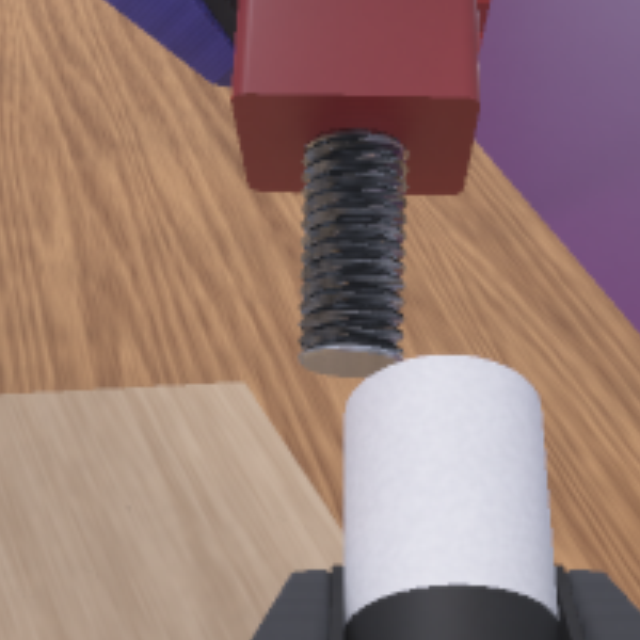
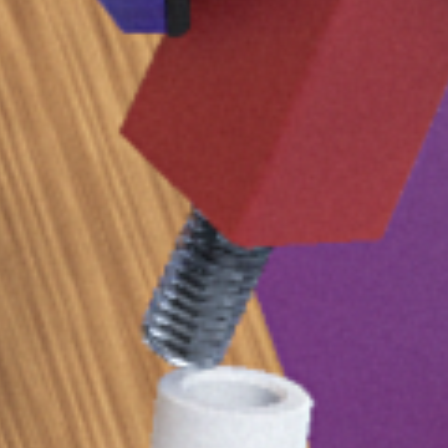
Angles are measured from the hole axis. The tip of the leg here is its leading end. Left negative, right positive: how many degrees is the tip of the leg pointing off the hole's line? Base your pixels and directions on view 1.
-2°
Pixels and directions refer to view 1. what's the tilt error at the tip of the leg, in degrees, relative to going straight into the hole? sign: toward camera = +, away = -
-21°
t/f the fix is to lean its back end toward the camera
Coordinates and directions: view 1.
false
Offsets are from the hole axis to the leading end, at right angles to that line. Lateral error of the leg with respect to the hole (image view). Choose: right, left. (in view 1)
Left
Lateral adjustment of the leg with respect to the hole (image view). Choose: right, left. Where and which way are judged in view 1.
Right
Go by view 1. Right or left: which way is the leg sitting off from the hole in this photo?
left
